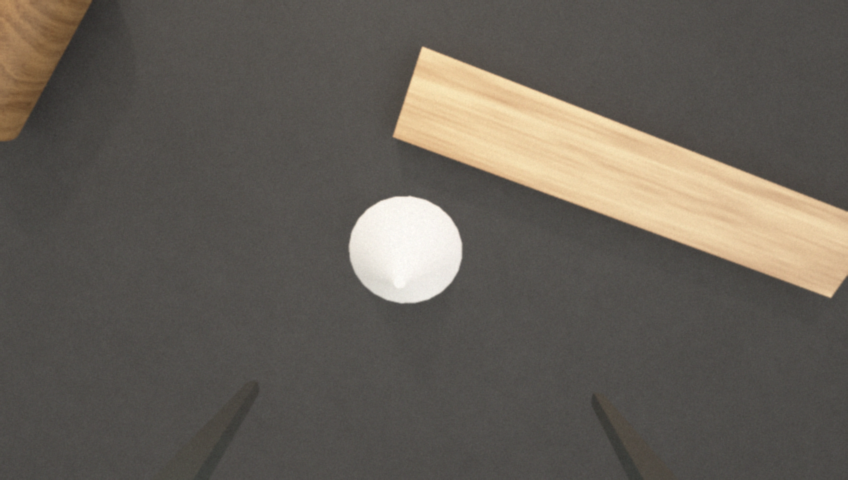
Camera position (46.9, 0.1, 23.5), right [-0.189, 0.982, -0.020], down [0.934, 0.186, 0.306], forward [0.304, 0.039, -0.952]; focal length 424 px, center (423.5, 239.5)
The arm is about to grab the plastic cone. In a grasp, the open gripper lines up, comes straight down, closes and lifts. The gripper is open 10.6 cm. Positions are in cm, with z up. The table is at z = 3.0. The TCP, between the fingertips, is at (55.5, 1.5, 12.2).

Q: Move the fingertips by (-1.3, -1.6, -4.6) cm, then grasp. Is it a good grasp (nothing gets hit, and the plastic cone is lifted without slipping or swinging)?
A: No.

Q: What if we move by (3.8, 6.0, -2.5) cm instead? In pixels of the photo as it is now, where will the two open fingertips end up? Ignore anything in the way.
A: (422, 450) and (683, 460)

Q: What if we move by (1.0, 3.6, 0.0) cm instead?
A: (366, 430) and (689, 441)
